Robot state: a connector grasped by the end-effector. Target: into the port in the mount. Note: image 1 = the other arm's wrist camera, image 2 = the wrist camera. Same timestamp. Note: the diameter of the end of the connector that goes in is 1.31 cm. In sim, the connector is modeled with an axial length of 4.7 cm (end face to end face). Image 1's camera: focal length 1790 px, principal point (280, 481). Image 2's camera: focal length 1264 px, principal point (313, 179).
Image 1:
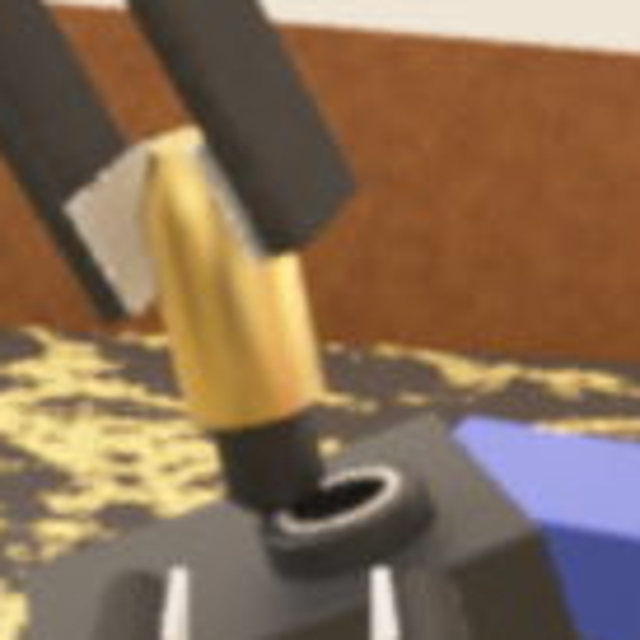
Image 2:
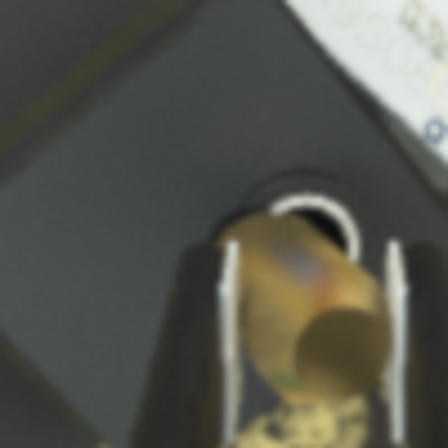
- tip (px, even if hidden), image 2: (246, 247)
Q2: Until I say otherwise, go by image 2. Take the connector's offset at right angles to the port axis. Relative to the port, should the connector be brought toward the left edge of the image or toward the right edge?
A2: It should be brought toward the right edge.
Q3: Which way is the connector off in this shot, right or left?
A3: It's off to the left.
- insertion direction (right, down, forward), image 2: [-0.13, -0.21, 0.97]
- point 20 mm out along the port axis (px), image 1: (283, 352)
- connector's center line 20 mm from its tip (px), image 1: (245, 352)
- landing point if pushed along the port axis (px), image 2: (245, 246)
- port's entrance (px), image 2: (305, 248)
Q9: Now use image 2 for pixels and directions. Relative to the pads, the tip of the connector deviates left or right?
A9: left
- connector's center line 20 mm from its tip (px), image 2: (280, 286)
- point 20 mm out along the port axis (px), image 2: (323, 288)
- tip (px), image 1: (279, 498)
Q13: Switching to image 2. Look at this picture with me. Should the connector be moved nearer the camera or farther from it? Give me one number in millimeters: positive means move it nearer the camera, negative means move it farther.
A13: -3.5 mm
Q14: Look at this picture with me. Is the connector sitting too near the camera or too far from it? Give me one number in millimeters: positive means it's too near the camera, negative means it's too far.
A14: +3.5 mm
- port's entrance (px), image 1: (338, 499)
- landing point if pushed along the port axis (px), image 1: (281, 504)
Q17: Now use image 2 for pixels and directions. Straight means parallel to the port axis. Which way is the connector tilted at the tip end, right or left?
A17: Left
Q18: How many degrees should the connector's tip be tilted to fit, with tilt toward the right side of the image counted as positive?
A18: 8°
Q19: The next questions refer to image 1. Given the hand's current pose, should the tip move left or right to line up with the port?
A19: right
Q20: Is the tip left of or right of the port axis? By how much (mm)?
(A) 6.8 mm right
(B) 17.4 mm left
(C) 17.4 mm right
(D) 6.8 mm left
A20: D
